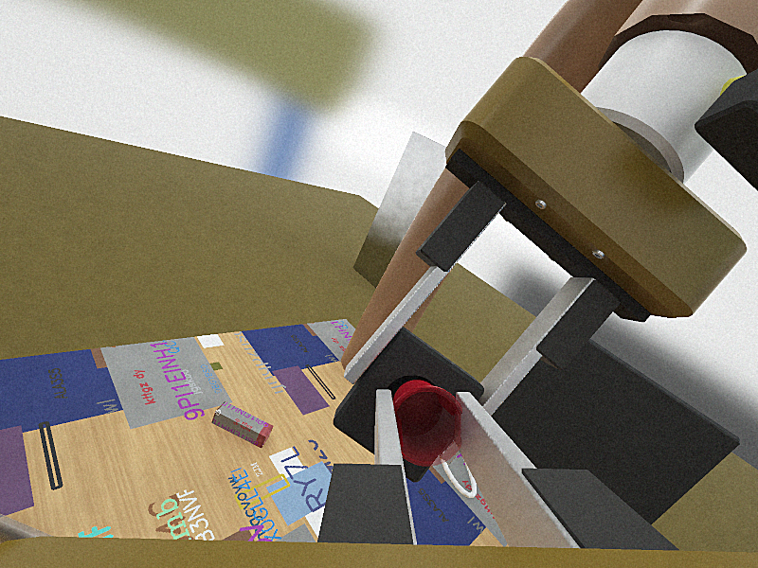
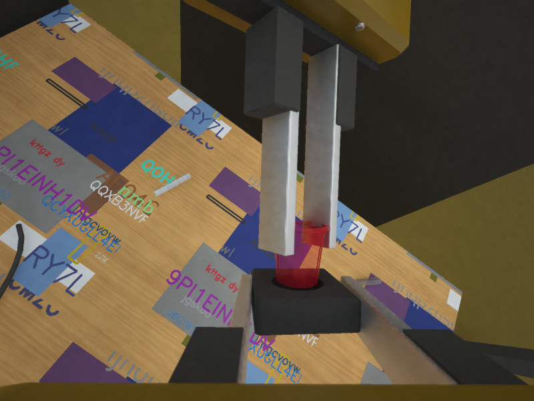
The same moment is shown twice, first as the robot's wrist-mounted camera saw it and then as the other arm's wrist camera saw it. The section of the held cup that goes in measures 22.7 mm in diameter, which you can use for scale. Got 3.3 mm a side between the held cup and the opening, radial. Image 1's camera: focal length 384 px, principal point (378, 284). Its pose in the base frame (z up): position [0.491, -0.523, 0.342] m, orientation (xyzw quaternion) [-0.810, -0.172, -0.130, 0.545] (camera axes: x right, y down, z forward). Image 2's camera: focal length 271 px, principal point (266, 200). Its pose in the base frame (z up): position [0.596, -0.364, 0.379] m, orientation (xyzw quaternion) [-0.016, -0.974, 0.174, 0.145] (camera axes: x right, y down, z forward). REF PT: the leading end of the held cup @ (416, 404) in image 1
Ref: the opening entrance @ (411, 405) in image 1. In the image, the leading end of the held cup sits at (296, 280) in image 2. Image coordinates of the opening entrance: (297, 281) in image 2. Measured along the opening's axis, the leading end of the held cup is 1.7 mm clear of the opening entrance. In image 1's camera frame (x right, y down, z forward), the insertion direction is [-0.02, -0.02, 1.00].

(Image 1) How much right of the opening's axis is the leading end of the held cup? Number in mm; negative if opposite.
2.4
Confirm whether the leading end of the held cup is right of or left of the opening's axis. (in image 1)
right
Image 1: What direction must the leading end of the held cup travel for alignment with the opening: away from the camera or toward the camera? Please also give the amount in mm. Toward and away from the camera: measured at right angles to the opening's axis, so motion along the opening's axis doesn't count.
0.6 mm away
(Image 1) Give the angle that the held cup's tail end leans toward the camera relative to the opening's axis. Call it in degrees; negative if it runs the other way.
3
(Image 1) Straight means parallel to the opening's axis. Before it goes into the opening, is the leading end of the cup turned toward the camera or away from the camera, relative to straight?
away
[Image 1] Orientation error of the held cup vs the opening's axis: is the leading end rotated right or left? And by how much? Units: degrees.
2° left
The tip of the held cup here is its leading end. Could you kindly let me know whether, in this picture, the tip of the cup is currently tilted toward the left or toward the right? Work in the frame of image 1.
The tip is tilted toward the left.
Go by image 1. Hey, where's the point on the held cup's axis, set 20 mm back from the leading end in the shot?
(423, 417)
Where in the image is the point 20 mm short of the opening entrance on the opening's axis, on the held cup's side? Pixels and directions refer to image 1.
(416, 421)
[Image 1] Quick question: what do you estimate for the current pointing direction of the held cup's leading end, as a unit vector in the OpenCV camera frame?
[-0.04, 0.04, 1.00]
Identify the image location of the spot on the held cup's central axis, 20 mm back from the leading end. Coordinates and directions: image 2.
(298, 244)
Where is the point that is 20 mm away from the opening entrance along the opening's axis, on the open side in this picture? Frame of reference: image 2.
(298, 246)
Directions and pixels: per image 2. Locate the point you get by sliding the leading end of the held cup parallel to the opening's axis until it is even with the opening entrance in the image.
(296, 283)
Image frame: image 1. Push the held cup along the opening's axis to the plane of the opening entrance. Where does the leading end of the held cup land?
(416, 402)
